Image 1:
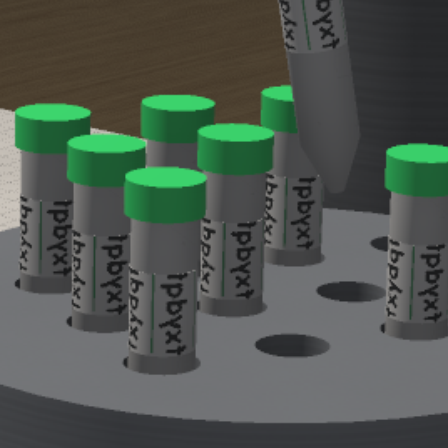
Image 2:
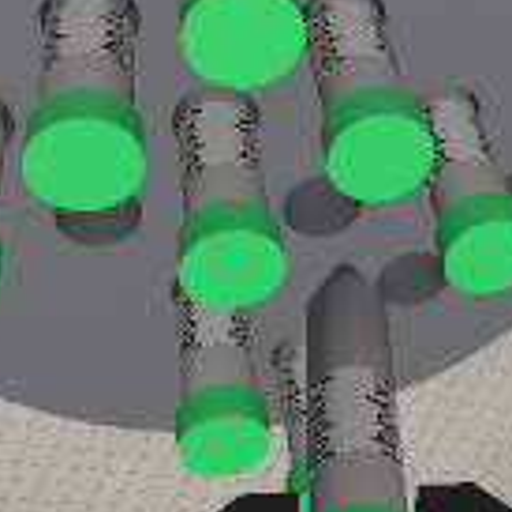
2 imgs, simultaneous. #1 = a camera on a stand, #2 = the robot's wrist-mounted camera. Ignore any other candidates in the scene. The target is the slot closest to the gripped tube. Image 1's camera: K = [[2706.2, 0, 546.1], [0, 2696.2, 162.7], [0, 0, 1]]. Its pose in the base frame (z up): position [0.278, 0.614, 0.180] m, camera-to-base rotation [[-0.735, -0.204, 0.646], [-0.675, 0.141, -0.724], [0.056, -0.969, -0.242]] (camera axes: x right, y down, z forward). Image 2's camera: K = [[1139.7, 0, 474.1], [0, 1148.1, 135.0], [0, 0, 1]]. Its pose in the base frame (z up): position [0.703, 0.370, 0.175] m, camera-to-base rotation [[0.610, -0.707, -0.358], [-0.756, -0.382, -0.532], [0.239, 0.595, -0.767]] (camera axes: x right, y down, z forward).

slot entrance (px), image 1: (351, 291)
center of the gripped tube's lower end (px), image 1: (336, 190)
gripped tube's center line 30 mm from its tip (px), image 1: (314, 31)
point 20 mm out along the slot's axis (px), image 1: (355, 185)
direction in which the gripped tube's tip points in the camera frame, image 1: [0.10, 0.94, 0.33]
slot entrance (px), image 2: (322, 206)
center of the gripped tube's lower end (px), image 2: (344, 270)
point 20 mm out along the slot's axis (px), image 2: (341, 295)
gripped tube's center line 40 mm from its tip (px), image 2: (355, 474)
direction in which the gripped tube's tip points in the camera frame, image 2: [-0.13, -0.48, 0.87]
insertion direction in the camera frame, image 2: [-0.24, -0.60, 0.77]
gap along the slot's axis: 18.5 mm
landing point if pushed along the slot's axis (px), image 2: (326, 189)
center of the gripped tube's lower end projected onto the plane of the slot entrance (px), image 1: (333, 288)
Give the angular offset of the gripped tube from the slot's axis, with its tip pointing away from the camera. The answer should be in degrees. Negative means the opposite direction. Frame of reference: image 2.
+9
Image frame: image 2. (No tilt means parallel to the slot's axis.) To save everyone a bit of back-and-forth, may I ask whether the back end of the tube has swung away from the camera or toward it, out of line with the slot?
Toward
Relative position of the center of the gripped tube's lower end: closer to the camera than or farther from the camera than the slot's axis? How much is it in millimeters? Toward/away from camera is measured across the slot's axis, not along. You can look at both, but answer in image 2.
closer, 3.4 mm
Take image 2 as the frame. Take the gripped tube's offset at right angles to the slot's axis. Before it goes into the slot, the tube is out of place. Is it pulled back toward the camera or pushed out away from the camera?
Pulled back
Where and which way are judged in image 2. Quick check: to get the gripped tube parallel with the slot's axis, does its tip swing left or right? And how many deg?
left, 5 degrees
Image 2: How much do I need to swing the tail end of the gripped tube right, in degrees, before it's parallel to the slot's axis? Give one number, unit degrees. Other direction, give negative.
+5
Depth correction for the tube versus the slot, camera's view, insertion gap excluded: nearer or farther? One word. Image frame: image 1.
nearer
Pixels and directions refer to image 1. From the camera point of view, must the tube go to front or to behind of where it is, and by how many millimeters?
To front, 1.3 mm
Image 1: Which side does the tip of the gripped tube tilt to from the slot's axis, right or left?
right
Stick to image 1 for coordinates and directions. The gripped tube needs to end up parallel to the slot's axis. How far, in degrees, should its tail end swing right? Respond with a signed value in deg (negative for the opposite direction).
+10
